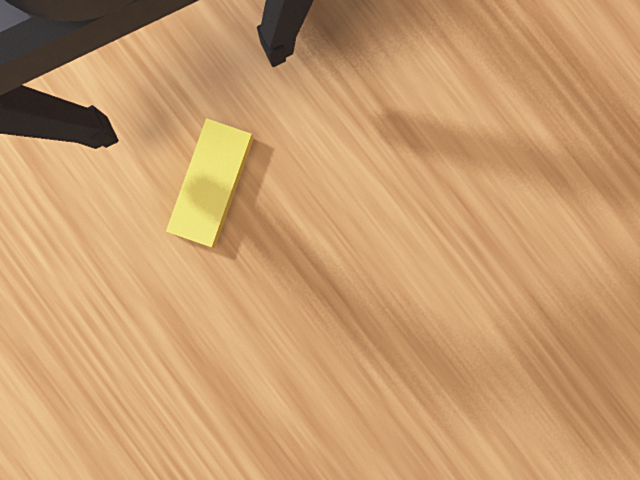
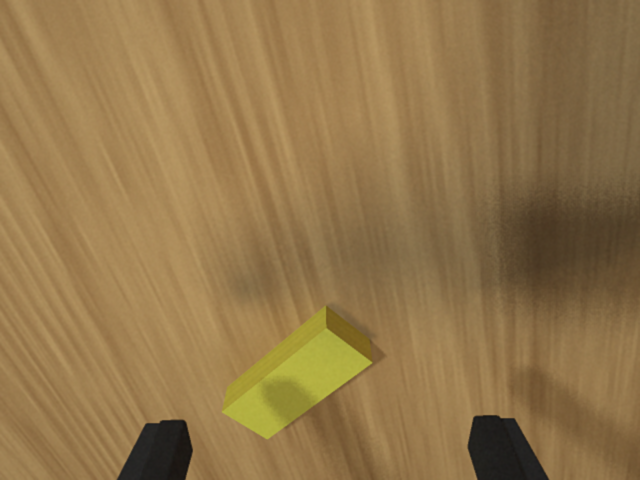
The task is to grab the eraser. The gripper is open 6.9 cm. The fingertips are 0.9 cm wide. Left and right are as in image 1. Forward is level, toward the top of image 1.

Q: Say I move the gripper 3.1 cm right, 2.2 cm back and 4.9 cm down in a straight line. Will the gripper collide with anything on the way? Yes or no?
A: Yes
